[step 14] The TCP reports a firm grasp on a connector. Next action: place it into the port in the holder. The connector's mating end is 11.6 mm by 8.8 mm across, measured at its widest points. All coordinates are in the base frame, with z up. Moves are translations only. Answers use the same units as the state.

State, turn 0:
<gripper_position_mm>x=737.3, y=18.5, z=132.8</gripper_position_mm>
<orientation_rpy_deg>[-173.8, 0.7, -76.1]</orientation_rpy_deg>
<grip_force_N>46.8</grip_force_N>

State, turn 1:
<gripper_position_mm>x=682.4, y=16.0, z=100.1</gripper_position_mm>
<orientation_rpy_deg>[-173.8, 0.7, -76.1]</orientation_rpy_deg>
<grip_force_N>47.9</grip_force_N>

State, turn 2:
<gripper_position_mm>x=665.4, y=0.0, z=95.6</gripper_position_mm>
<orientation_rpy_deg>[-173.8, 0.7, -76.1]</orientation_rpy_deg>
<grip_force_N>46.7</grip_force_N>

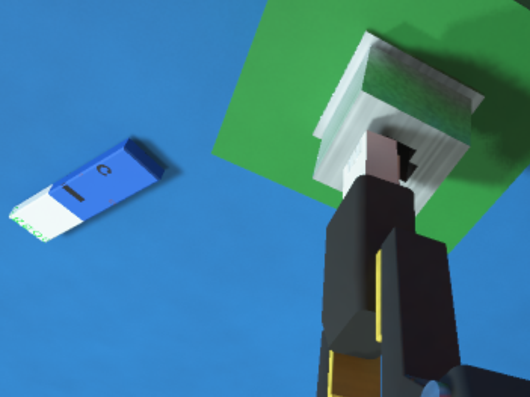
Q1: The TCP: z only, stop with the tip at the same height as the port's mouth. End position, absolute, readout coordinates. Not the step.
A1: x=665.4, y=0.0, z=93.8

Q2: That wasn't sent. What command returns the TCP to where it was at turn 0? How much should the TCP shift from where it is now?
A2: x=71.9, y=18.5, z=37.2

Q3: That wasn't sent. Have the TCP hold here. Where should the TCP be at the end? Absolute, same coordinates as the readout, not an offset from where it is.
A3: x=665.4, y=0.0, z=95.6
